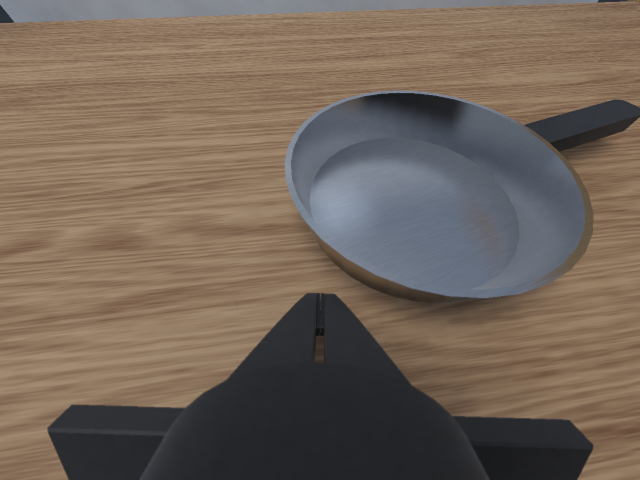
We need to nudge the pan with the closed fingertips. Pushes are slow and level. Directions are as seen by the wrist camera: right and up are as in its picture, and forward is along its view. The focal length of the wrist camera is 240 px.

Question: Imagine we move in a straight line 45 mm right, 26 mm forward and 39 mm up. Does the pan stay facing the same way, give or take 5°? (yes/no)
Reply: yes

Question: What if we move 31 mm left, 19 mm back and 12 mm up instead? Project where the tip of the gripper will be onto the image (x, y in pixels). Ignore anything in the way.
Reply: [251, 279]

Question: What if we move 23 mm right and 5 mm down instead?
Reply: [365, 306]
